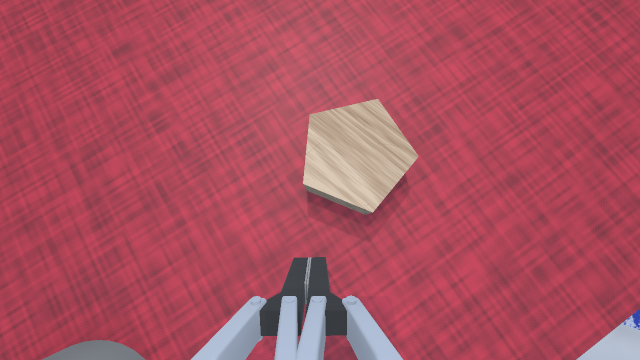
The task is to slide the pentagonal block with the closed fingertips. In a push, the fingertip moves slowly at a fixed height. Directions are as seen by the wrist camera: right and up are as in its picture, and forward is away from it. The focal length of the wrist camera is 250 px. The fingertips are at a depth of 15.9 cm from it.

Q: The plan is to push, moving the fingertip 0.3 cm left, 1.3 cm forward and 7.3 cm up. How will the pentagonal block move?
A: It slides, and turns clockwise by about 35° (seen from above).

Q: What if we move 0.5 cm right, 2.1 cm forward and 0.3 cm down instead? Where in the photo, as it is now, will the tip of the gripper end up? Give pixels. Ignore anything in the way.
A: [318, 260]

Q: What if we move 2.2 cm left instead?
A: [275, 266]
